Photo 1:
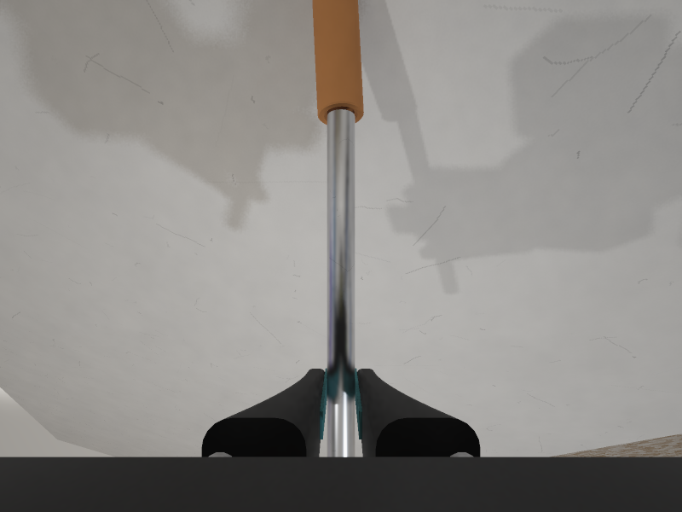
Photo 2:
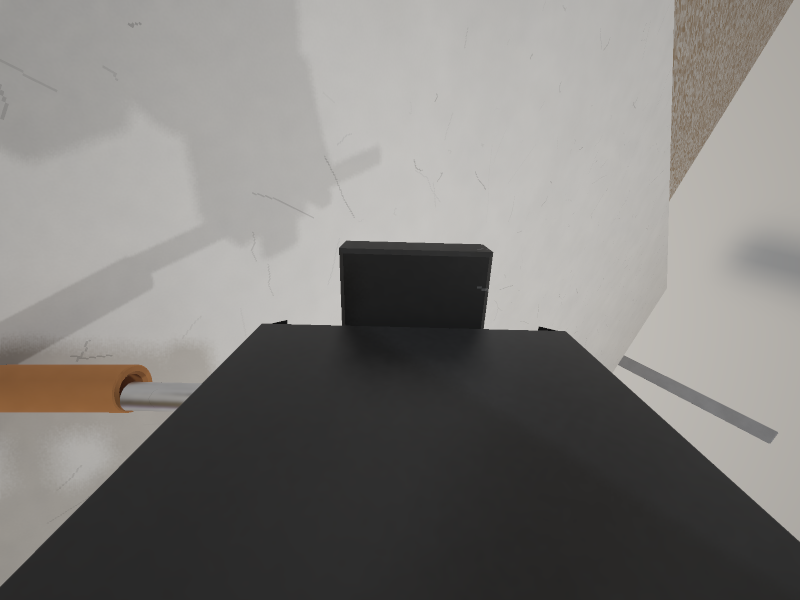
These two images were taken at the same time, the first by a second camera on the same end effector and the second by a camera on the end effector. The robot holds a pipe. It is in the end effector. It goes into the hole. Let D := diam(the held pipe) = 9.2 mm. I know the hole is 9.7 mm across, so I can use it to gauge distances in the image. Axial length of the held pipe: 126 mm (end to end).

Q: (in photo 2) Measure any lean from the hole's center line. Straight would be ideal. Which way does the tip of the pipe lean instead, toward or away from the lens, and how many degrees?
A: Toward the lens, 3°

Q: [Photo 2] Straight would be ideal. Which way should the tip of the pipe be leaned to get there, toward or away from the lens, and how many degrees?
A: Away from the lens, 3°

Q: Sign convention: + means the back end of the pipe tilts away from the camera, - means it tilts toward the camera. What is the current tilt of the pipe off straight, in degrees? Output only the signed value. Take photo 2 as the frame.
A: +3

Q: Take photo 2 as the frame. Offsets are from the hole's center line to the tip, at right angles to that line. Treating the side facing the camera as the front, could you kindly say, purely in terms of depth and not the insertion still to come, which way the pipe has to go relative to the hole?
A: Toward the back

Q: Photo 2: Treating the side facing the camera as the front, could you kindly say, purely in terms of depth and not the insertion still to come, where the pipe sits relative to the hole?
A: In front of it

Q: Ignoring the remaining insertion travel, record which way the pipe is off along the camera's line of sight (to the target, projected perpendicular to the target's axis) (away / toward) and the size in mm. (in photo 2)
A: Toward, 3.4 mm

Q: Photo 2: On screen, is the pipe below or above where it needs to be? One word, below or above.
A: below

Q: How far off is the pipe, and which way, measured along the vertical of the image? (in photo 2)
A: 2.5 mm toward the bottom

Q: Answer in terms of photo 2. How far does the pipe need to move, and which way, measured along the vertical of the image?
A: 2.5 mm toward the top
